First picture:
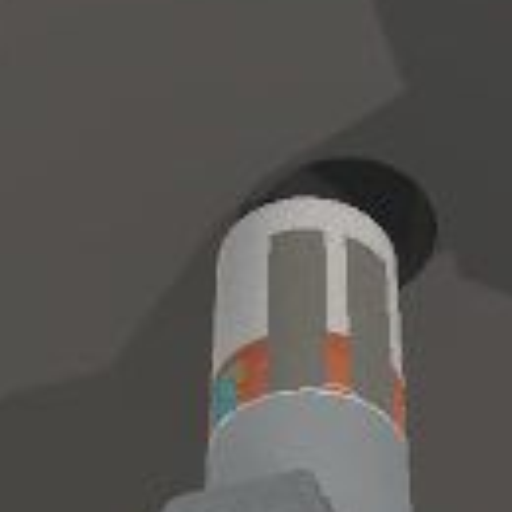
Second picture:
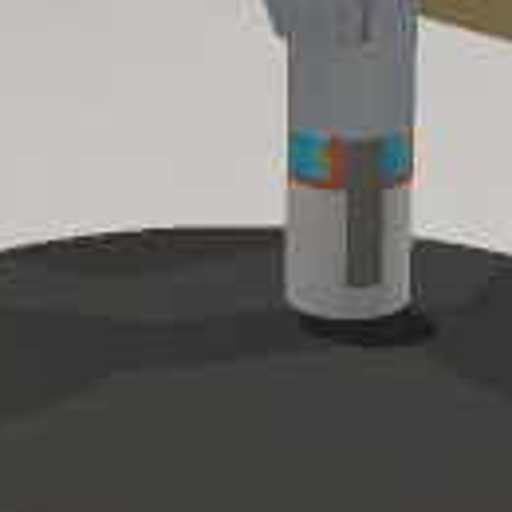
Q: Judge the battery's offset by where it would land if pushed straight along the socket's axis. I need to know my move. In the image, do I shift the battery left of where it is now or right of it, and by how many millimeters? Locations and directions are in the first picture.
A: Right of it, 3 mm
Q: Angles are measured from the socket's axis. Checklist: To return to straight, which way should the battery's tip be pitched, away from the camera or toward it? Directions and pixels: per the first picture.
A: The tip should be pitched 2.6° away from the camera.
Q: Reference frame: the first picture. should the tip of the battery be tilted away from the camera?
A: yes
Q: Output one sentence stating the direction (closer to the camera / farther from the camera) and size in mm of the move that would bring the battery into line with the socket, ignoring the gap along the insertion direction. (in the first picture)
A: Move it 1 mm closer to the camera.
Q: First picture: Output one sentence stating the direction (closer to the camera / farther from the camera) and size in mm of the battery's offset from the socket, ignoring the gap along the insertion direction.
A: The battery is 1 mm farther from the camera.
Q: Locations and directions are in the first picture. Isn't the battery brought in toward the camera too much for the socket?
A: No
